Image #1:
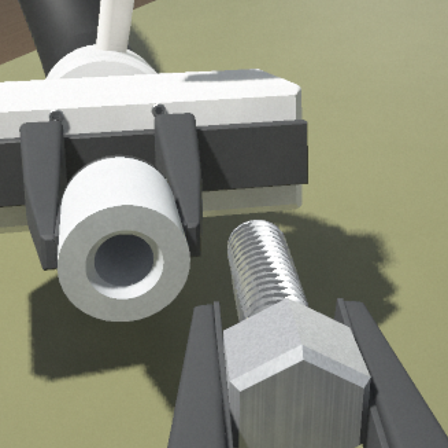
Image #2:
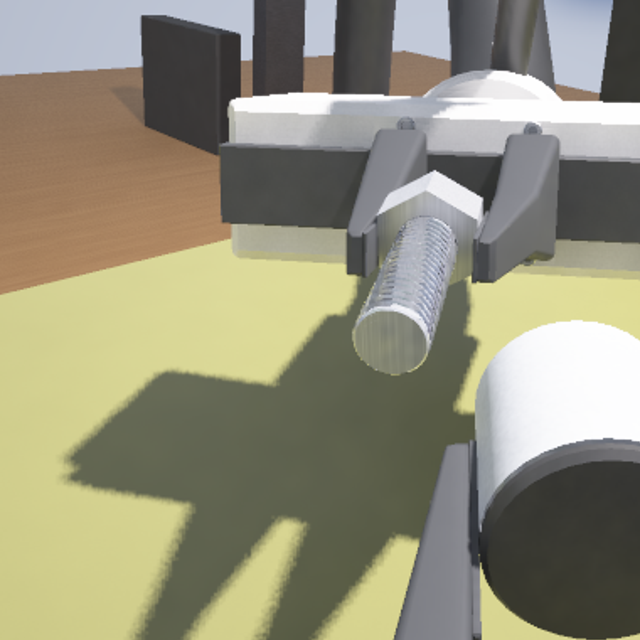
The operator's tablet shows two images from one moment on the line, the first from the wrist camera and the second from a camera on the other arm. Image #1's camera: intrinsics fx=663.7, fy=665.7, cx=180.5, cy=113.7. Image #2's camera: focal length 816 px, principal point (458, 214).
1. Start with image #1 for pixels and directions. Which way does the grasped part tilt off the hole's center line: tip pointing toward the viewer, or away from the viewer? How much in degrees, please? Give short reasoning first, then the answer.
Tip at (256, 245)
30 mm back along its center line: (280, 340)
If it were straight, that would be at (303, 340)
The difference has a component of 6.3 px toward the viewer
At about 5.19 px/mm, that's 6.3 / 5.19 = 1.2 mm
Its tail end leans asin(1.2 / 30) = 2° that way, so its tip points away from the viewer
Final answer: away, 2°

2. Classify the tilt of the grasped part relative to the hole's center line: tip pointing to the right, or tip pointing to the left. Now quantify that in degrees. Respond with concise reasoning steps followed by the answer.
Tip at (256, 245)
30 mm back along its center line: (280, 340)
If it were straight, that would be at (303, 340)
The difference has a component of 21.8 px to the left
At about 6.34 px/mm, that's 21.8 / 6.34 = 3.4 mm
Its tail end leans asin(3.4 / 30) = 7° that way, so its tip points to the right
Final answer: right, 7°

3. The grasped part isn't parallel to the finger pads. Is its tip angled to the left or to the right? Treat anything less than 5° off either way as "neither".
neither
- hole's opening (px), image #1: (124, 265)
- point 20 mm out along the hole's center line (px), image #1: (131, 324)
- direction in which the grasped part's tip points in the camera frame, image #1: [-0.02, -0.31, 0.95]
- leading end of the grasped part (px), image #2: (390, 342)
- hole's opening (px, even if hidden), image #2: (571, 405)
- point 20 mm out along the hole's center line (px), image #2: (555, 333)
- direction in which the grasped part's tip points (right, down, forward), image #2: [-0.12, 0.39, -0.91]
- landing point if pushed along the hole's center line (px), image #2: (386, 368)
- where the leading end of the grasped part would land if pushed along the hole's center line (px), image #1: (247, 228)
